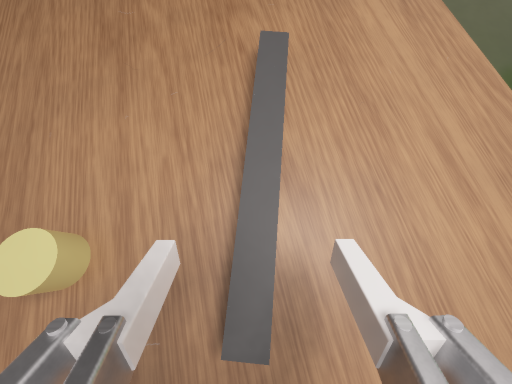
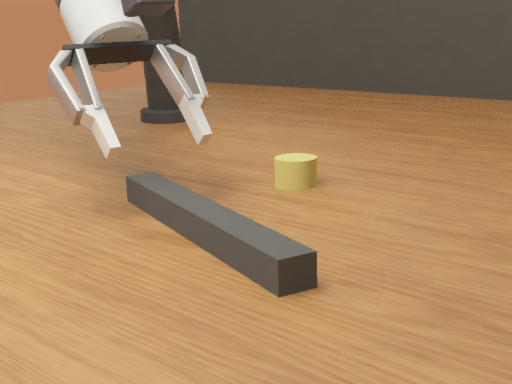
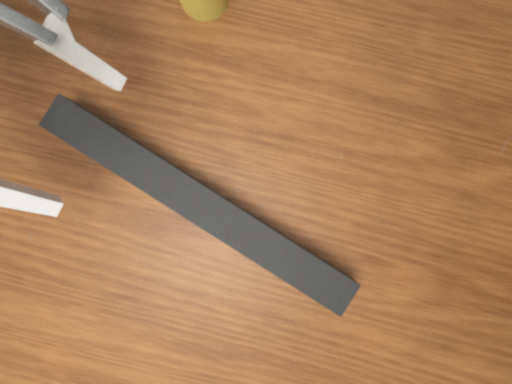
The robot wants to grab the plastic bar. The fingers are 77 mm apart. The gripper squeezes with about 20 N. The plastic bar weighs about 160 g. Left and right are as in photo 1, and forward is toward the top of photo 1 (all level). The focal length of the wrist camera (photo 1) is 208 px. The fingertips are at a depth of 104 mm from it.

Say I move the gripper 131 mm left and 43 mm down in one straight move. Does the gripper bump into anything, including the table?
Yes.

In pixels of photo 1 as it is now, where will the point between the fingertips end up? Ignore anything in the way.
(66, 254)
